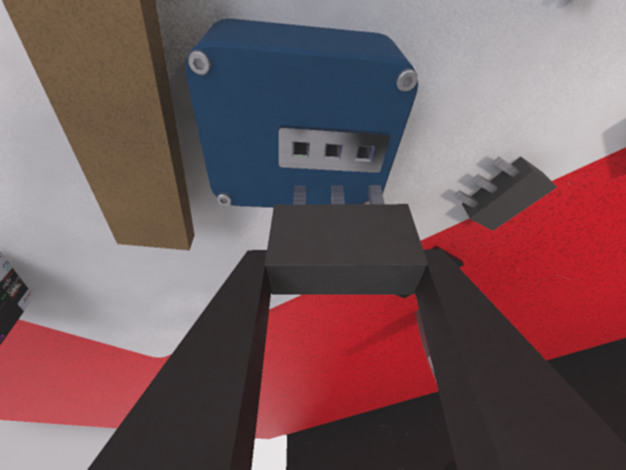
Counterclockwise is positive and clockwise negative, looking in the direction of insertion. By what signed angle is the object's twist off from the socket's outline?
+6°

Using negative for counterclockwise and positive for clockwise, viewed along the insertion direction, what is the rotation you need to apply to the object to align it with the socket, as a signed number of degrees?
+6°

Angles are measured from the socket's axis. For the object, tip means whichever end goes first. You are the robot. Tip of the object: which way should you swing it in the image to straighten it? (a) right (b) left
b

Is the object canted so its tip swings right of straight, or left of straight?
Right

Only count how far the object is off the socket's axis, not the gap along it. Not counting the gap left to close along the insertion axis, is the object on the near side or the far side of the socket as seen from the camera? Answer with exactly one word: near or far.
far
